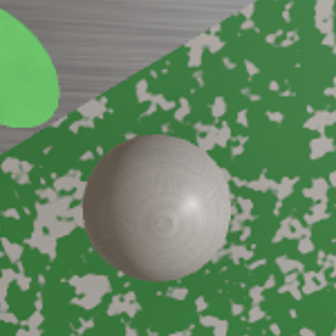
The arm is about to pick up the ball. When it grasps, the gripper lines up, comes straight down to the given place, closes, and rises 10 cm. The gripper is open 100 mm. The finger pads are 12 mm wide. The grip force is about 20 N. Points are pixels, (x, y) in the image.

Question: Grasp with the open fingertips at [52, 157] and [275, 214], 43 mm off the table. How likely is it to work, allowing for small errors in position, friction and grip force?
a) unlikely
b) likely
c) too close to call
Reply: c
